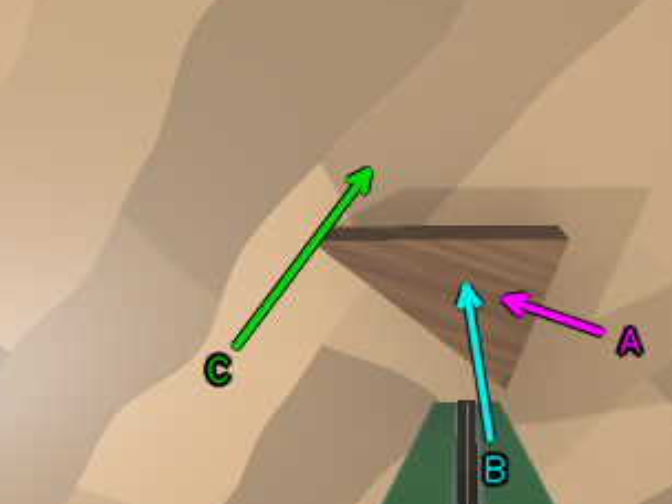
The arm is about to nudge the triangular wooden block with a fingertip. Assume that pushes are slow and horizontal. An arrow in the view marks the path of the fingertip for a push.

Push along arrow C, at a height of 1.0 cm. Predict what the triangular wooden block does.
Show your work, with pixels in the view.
The push goes from (236, 346) to (367, 171).
In the view, it goes mostly up.
The center of mass is at (463, 283).
The push's line passes left of the center of mass.
Pushing up, left of the center of mass, turns it clockwise.
Answer: It slides, and turns clockwise by about 40° (seen from above).
